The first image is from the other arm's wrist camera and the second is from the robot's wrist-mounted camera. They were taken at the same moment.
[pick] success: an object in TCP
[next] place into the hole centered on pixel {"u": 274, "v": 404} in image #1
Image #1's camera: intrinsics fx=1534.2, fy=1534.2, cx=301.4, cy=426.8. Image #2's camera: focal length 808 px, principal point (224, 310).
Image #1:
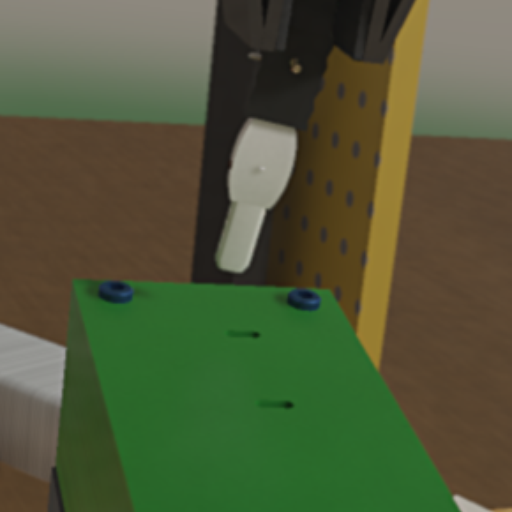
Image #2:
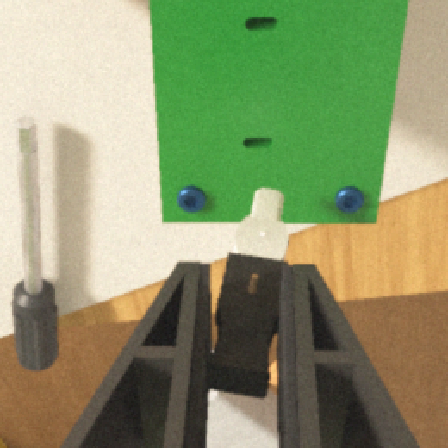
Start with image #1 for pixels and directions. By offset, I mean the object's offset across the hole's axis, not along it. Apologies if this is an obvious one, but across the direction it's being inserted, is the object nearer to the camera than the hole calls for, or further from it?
further
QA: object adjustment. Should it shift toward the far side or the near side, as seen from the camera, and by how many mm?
Near side, 23.5 mm
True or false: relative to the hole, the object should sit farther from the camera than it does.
False
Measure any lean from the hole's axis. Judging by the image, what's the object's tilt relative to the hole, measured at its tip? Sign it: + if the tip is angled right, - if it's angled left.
-8°
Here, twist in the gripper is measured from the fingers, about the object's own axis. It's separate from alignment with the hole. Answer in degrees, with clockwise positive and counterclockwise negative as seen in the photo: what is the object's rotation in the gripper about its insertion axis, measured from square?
+6°
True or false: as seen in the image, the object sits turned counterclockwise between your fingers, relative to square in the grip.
False
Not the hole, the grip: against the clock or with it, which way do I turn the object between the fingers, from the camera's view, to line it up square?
against
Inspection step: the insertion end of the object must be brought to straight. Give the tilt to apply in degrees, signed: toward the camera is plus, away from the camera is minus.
2°
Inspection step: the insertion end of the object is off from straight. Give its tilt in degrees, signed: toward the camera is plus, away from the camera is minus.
-2°
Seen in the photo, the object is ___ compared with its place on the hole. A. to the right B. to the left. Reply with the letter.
B
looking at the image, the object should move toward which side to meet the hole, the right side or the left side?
the right side
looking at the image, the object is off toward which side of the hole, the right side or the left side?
the left side
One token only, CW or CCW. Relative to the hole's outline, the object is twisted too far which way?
CW
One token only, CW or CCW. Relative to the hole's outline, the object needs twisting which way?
CCW
